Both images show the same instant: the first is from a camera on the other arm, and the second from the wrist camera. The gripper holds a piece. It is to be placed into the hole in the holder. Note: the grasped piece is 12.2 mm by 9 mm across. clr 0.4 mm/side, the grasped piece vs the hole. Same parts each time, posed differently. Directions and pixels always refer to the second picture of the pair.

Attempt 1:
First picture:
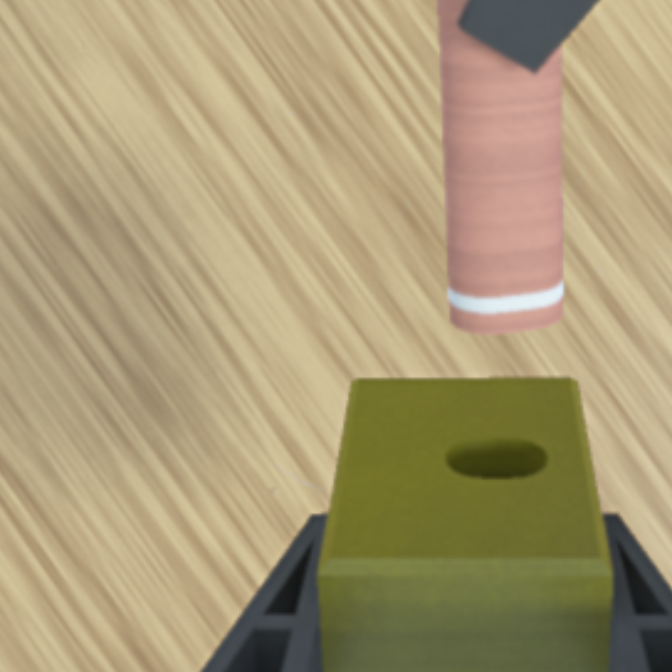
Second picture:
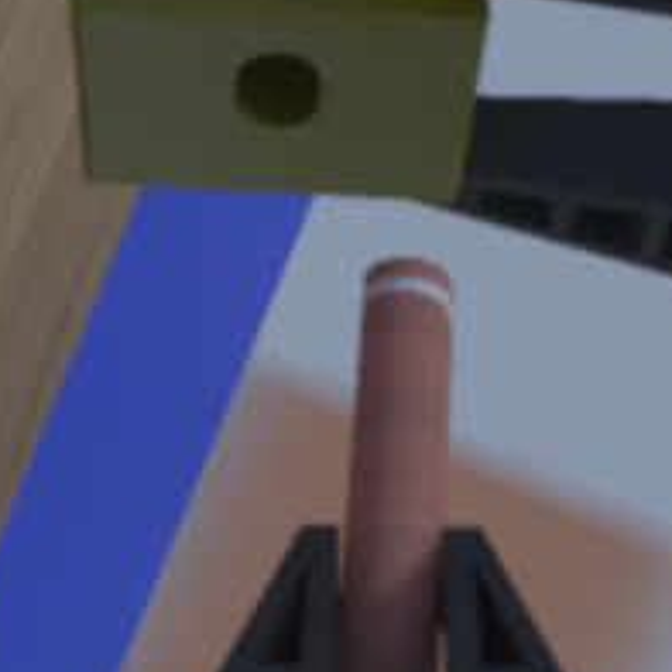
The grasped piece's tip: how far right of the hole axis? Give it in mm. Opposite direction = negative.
14.7

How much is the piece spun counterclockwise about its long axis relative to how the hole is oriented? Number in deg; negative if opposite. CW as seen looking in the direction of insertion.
14
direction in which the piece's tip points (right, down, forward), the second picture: [0.07, -0.82, 0.57]
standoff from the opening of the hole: 26.4 mm

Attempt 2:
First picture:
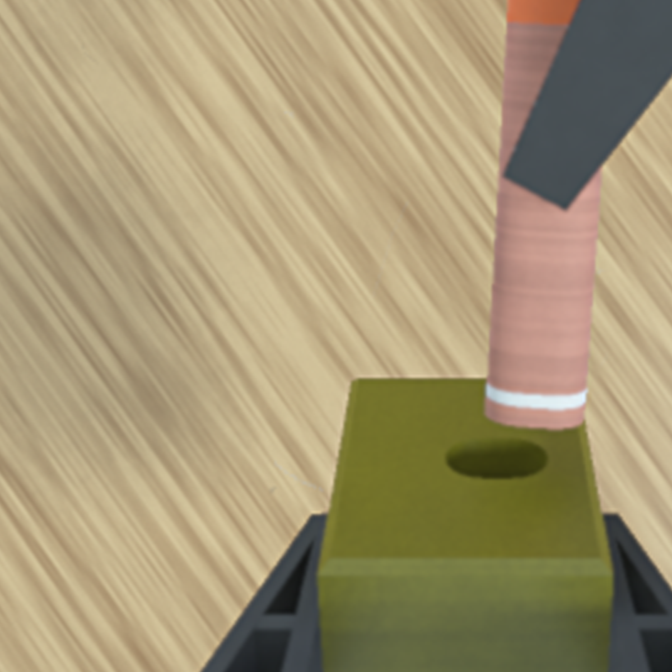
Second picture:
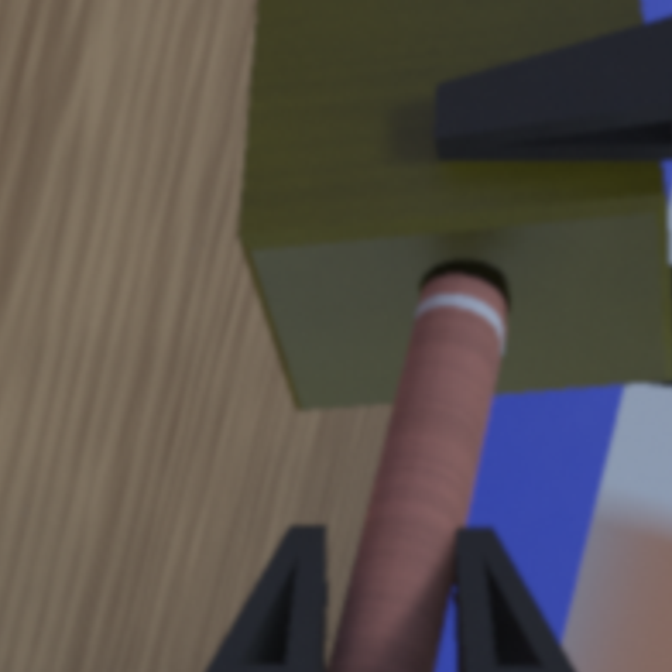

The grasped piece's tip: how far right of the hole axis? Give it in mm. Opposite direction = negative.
-0.2

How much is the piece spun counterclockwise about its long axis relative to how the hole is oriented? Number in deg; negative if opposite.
-4
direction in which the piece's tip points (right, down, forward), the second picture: [0.22, -0.72, 0.66]
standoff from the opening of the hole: 6.2 mm
